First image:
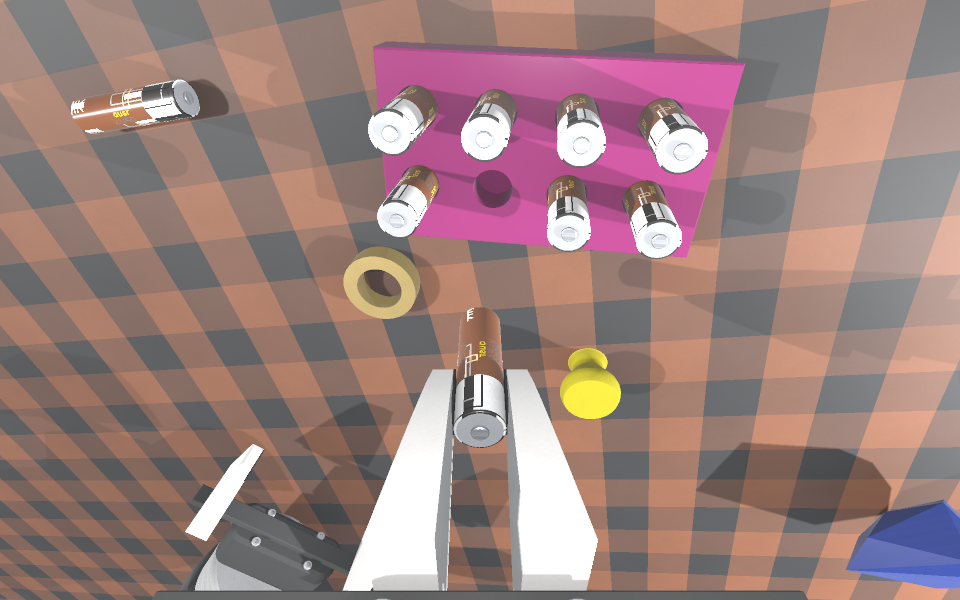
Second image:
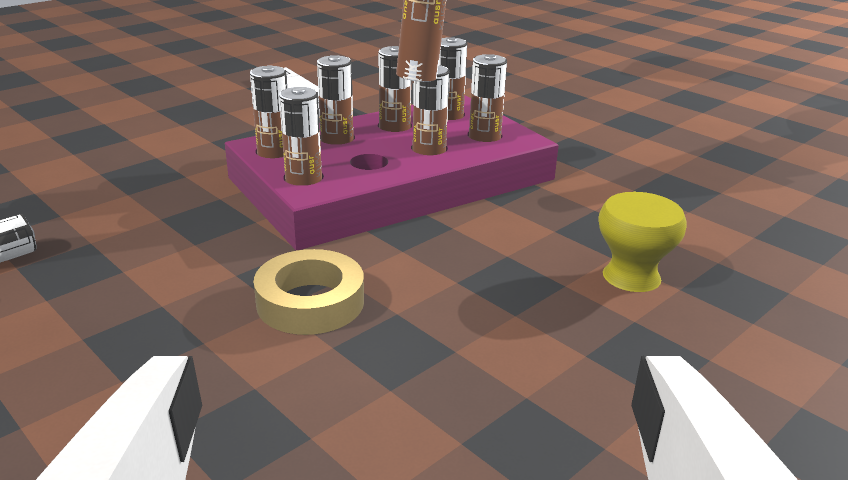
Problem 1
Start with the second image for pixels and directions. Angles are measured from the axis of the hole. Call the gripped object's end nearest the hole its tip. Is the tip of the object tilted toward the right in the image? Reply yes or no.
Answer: no
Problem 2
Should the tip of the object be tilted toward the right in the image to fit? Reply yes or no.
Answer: yes
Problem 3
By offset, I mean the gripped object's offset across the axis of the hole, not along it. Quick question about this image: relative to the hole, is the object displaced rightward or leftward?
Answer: It's displaced rightward.
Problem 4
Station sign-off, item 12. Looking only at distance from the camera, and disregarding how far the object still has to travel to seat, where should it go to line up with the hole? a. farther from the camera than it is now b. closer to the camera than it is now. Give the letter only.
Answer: a
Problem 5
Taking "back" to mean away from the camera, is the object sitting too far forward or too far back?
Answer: too far forward
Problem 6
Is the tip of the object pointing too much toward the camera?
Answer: Yes
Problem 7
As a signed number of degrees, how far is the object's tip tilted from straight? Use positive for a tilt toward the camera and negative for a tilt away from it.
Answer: +5°
